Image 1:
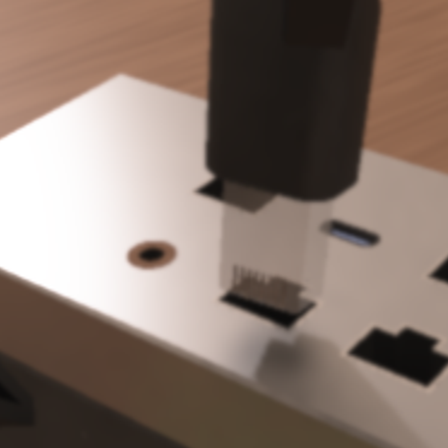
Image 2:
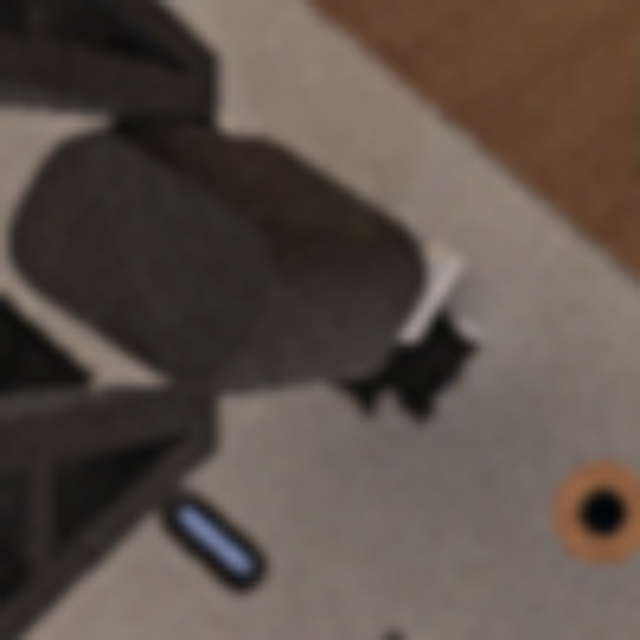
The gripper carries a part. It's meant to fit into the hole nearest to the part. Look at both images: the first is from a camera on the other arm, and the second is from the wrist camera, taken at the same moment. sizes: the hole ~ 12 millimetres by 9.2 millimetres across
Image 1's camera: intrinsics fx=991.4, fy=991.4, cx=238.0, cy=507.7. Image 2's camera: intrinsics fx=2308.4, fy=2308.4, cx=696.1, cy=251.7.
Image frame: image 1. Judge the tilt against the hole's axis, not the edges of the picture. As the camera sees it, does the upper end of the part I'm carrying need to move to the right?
No
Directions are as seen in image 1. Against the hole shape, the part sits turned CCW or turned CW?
CCW
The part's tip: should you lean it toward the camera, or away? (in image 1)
away
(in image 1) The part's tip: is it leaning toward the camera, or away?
toward
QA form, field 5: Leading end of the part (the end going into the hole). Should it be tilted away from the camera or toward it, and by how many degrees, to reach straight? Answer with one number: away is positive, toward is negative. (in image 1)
9°
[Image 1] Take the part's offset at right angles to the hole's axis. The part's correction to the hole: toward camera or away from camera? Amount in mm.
Away from camera, 4.9 mm.
